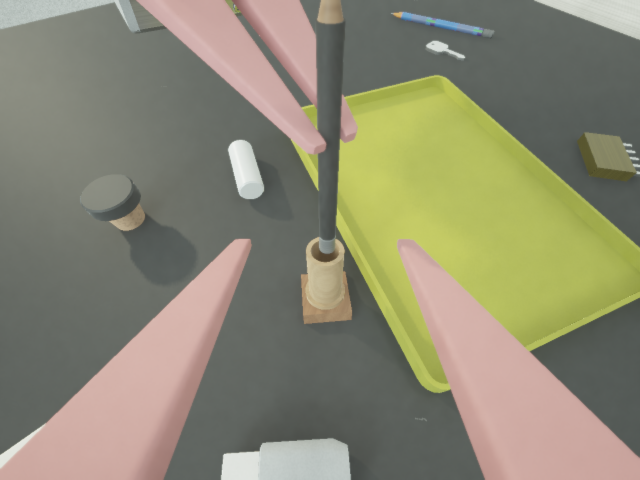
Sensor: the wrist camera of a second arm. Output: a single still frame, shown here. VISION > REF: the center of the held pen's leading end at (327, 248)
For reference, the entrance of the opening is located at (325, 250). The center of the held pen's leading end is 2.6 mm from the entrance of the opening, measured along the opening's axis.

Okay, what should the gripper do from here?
It's lined up and straight, so slide it straight in.

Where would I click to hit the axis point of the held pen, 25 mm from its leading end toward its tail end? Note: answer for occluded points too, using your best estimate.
(327, 210)

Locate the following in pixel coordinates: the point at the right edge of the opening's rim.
(339, 250)

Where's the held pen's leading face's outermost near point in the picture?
(327, 253)

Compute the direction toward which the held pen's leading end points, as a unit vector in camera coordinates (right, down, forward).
[0.01, 0.66, 0.75]

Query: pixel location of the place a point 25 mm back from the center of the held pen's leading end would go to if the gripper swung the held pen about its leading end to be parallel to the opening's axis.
(327, 210)

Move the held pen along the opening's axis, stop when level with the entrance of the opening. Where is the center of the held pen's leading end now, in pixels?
(327, 252)

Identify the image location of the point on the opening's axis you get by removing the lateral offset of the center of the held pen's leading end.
(325, 247)
